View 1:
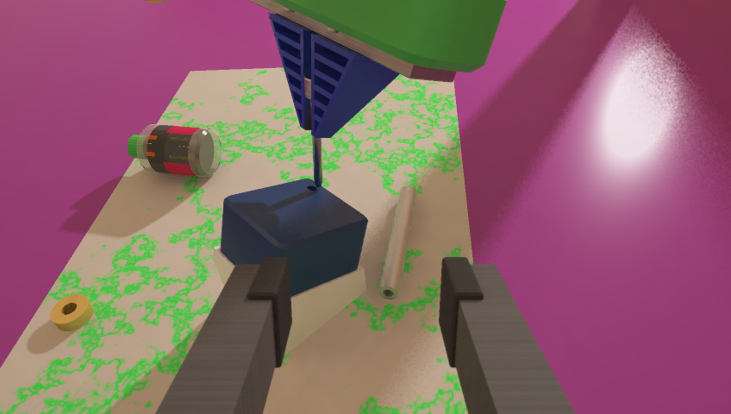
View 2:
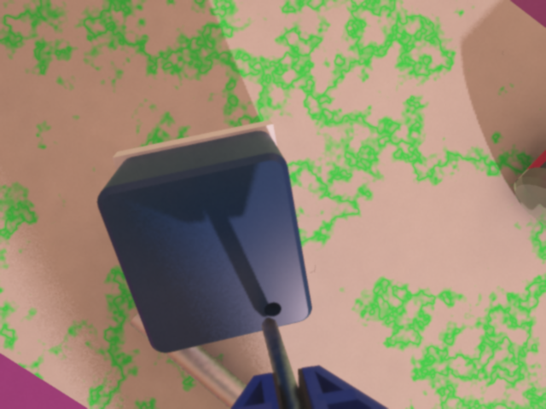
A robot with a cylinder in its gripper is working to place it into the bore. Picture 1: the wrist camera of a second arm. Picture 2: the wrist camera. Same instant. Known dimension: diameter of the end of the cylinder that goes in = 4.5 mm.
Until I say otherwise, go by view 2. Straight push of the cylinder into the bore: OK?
Not yet. Tilt the cylinder's back end 3 degrees left and 11 degrees to the far side, pivoting on its leading end. Move the cylinder 2.0 mm right and 2.5 mm to the near side. Then slide it straight in.
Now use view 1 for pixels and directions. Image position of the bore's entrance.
x=311, y=188
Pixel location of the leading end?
x=318, y=186
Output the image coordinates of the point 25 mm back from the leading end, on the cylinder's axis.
x=316, y=142
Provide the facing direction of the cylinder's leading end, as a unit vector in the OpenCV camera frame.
[-0.01, 0.83, 0.56]
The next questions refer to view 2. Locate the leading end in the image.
x=268, y=321
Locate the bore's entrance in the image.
x=272, y=309
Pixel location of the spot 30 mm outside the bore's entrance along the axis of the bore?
x=291, y=391
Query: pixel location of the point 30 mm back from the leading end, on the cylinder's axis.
x=286, y=384
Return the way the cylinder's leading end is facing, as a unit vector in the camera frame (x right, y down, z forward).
[-0.14, -0.18, 0.97]
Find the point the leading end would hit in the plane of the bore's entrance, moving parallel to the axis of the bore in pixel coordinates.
x=267, y=318
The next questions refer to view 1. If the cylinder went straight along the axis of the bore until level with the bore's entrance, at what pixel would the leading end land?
x=318, y=189
